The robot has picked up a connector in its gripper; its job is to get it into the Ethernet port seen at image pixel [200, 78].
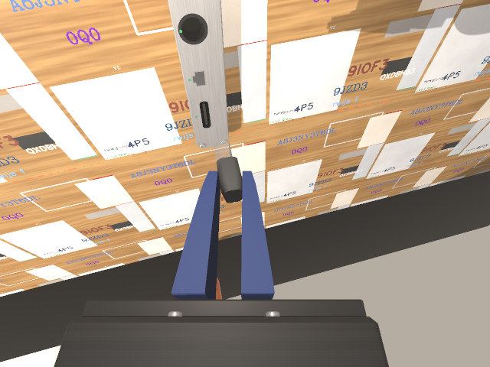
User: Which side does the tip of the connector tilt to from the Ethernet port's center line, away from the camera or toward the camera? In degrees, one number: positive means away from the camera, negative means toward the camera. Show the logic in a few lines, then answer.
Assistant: If it were straight, the connector would be seen about 47° from end-on
It's seen about 47° from end-on
Its rear end leans 47 - 47 = 0°
So: 0
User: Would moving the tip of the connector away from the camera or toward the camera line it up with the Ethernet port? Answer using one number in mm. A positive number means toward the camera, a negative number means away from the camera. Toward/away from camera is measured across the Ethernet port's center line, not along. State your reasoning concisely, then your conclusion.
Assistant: Tip at [223, 145], Ethernet port at [200, 78]
Gap along the axis ≈ 89.3 mm
Pushed straight in, it lands at [200, 62]
Its miss has a component of 15.9 px toward the camera
Scale that way ≈ 1.18 px/mm
Offset = 15.9 / 1.18 = 13.5 mm
So: -13.5
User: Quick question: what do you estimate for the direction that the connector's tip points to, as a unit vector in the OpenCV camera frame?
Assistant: [-0.20, -0.80, 0.56]
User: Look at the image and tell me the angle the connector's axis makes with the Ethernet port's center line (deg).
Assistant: 3 degrees
